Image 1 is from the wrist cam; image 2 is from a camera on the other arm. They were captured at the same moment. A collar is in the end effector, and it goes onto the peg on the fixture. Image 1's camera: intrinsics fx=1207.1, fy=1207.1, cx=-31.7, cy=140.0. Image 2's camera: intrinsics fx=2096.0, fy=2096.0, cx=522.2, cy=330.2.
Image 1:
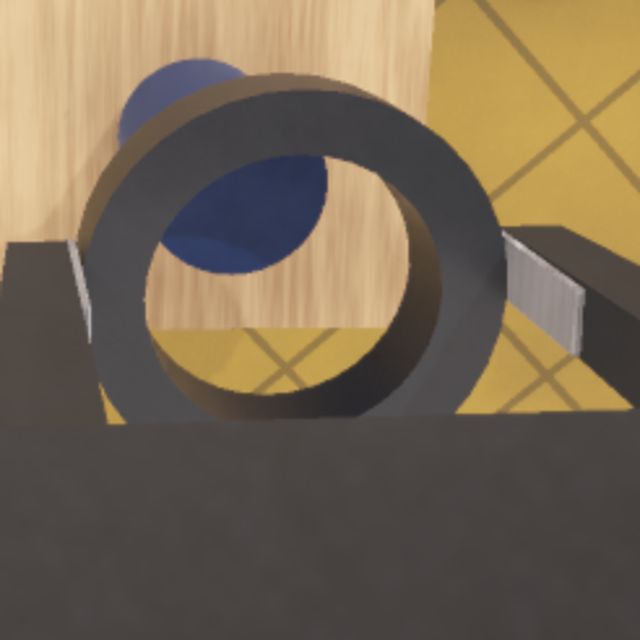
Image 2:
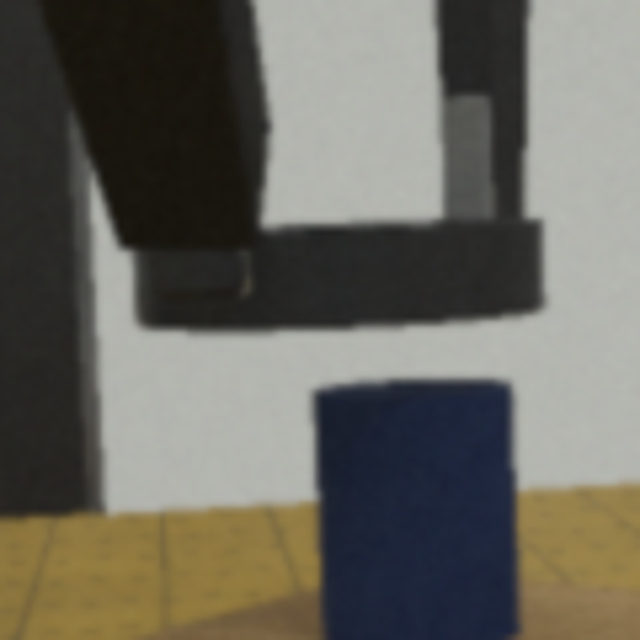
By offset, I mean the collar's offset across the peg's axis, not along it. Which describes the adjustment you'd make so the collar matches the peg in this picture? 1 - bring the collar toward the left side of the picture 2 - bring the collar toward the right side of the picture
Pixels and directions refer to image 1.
1
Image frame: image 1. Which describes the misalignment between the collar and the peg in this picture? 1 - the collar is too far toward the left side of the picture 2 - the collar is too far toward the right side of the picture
2
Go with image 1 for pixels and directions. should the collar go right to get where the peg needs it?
no
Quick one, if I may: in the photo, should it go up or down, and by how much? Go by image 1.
Up, 7.7 mm
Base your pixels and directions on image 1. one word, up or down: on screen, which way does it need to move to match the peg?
up
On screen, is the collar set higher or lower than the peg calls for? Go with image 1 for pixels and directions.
lower
